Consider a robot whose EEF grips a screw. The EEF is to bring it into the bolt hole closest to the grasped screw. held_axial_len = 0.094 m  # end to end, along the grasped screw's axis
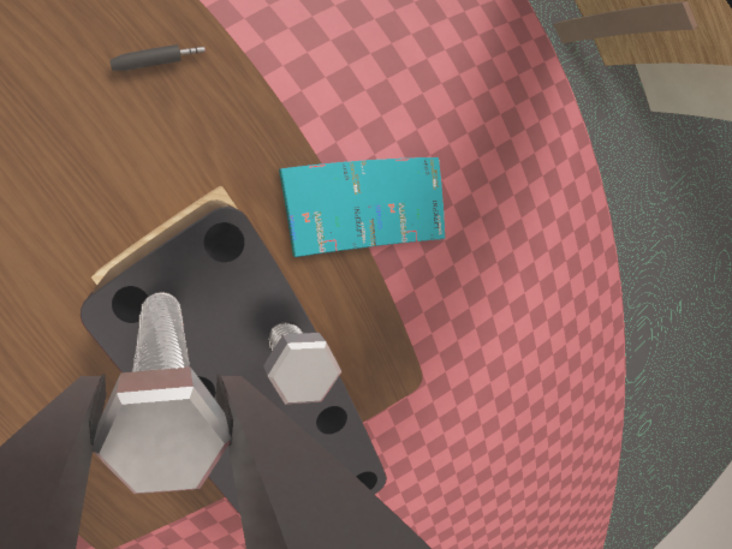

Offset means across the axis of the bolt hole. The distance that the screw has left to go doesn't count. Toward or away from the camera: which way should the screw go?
Away from the camera
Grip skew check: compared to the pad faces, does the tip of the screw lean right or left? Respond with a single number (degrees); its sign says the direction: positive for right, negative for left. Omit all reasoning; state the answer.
0
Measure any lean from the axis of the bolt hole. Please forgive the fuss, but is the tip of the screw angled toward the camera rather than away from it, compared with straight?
No
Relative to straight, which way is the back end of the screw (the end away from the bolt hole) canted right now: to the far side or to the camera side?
Camera side
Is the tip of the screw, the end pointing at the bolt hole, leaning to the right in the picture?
No
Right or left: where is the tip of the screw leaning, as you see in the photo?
left
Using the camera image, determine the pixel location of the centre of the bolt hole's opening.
(130,304)
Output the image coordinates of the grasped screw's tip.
(161,311)
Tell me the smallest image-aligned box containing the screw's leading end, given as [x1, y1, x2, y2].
[143, 293, 179, 328]
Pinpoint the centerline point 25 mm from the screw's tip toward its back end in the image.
(161,331)
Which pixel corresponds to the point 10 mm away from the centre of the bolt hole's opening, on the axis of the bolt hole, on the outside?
(128,311)
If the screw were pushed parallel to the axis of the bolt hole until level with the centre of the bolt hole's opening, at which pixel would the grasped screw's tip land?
(162,303)
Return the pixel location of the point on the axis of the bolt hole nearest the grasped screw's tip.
(128,312)
